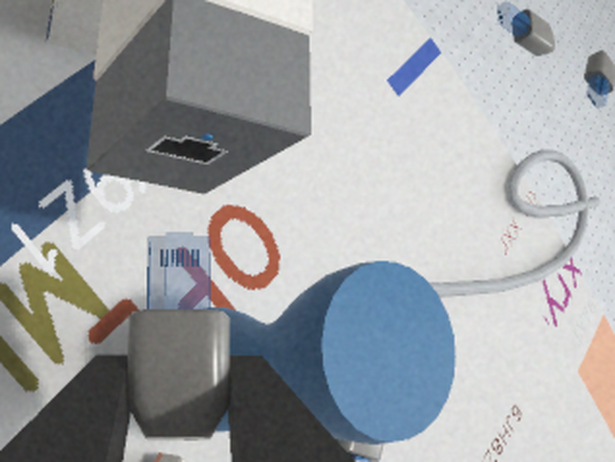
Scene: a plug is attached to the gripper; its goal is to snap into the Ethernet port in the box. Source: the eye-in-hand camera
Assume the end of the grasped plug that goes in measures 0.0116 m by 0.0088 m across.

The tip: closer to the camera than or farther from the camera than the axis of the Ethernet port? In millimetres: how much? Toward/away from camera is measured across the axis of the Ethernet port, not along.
farther, 3.3 mm
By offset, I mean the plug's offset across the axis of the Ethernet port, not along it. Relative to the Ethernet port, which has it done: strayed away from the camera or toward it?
away
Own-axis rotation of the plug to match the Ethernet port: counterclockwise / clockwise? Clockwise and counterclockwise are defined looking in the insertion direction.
clockwise
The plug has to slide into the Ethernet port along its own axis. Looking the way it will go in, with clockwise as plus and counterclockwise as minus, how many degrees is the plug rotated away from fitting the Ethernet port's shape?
-27°
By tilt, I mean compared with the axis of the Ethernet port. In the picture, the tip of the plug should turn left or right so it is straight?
right
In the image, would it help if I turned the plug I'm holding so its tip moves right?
Yes
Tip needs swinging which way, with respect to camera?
Toward the camera.
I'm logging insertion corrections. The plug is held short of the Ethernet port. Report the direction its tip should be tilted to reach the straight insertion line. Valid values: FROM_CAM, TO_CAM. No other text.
TO_CAM
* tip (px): [179, 241]
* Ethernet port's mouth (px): [186, 150]
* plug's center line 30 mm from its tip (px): [178, 397]
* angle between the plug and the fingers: 53 deg
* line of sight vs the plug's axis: 70 deg
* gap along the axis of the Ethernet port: 17.3 mm
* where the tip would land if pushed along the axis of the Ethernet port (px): [184, 156]
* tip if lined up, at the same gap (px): [181, 236]
